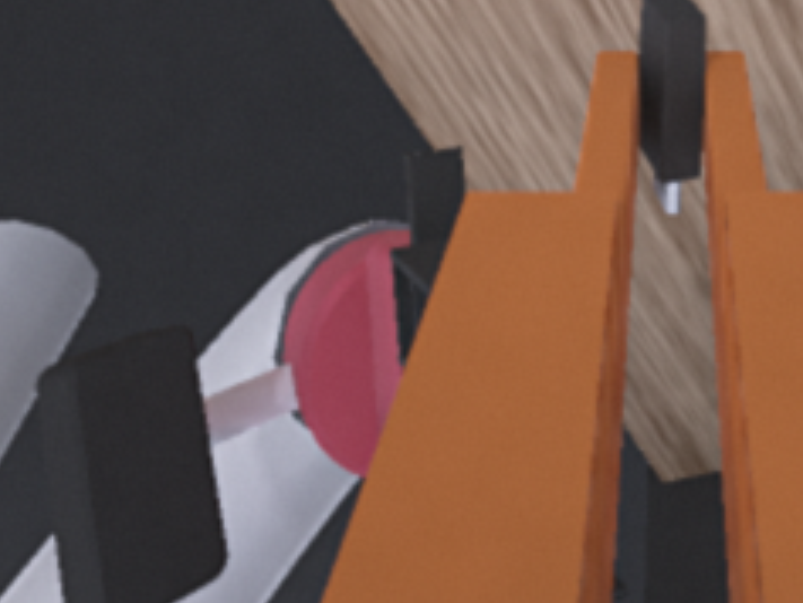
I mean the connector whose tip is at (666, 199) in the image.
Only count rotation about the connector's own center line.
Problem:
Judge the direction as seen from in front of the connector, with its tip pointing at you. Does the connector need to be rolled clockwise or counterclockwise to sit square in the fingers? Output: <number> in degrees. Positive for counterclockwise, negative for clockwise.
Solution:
+20
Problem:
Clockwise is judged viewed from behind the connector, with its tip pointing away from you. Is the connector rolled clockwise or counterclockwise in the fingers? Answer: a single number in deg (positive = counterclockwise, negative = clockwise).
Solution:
+20
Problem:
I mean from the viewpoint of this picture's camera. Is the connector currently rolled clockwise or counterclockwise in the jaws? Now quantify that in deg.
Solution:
Counterclockwise, 20°
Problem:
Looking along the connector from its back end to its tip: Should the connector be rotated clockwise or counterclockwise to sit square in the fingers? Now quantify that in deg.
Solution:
Clockwise, 20°
